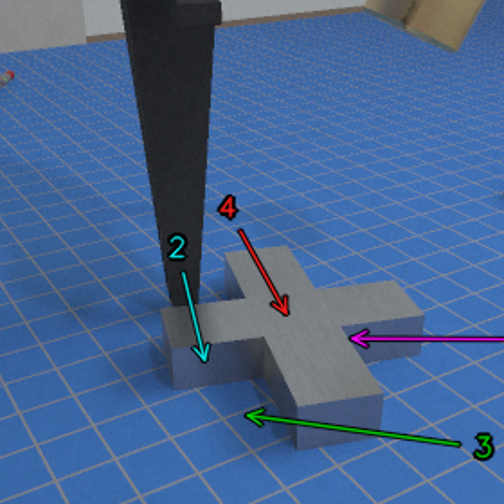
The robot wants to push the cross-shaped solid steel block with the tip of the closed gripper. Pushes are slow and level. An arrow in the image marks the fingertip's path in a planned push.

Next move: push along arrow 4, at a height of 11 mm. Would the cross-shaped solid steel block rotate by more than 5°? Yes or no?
No
